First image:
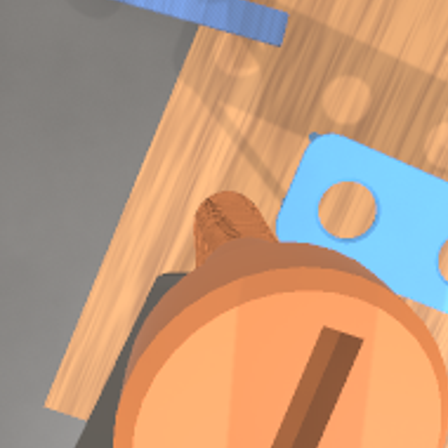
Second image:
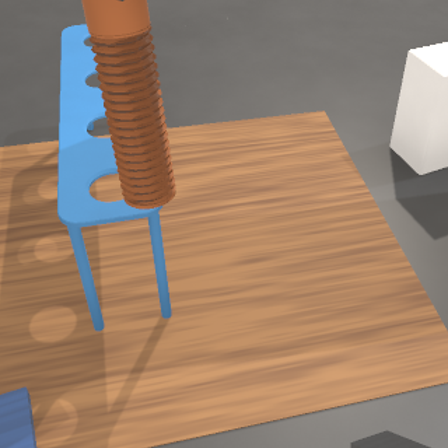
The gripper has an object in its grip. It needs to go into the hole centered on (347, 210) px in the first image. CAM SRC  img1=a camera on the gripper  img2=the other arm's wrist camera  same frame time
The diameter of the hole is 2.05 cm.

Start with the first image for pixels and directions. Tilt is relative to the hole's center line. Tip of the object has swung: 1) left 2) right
1
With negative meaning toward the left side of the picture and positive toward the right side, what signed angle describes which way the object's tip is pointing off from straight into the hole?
-8.7°
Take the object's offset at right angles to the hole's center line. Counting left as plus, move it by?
-38.9 mm
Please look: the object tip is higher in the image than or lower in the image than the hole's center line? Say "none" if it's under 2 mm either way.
none
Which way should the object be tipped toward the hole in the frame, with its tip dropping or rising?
dropping
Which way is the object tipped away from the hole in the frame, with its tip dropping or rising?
rising
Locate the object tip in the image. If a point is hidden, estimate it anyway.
(227, 222)
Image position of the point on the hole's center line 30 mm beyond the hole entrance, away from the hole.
(358, 226)
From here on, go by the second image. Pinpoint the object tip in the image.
(150, 195)
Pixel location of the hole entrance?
(112, 184)
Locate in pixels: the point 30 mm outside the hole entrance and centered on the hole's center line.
(101, 127)
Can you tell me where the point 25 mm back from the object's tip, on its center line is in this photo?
(139, 135)
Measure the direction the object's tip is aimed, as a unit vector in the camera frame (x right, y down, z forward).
[0.04, 0.85, 0.53]
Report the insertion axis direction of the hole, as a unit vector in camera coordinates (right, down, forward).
[-0.03, 0.77, 0.64]
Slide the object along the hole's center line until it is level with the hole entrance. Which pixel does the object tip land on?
(155, 236)
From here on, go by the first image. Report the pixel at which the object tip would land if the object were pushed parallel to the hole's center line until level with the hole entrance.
(233, 210)
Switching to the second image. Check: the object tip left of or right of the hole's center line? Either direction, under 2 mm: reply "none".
Right
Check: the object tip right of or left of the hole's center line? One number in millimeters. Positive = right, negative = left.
13.9
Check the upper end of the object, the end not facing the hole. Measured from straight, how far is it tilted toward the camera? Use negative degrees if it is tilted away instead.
-8.7°
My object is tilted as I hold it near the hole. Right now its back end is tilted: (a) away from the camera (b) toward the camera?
a
